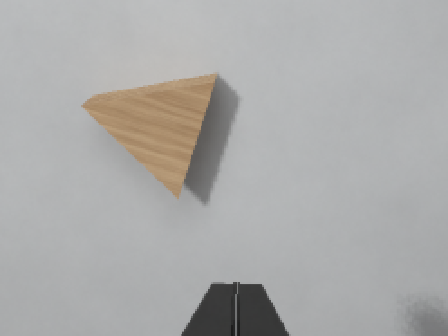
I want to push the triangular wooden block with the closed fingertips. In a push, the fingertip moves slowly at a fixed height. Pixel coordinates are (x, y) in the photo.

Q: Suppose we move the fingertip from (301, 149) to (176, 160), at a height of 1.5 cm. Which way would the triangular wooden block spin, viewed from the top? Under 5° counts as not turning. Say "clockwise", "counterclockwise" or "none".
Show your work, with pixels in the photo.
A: In the photo, it goes mostly left.
The center of mass is at (161, 123).
The push's line passes below the center of mass.
Pushing left, below the center of mass, turns it clockwise.
Answer: clockwise
